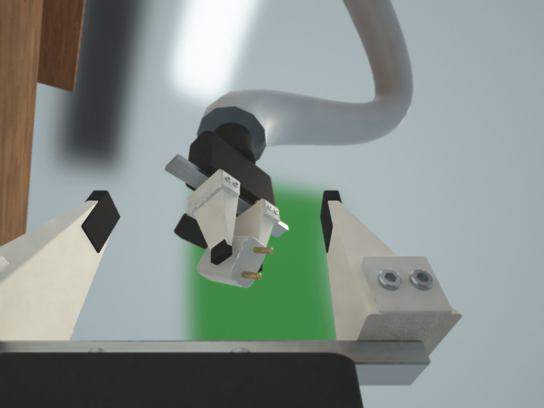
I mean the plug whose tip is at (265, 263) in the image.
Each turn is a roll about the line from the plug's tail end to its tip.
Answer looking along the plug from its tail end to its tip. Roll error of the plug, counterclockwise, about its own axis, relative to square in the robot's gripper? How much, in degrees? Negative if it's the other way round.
9
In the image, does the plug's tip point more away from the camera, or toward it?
Toward
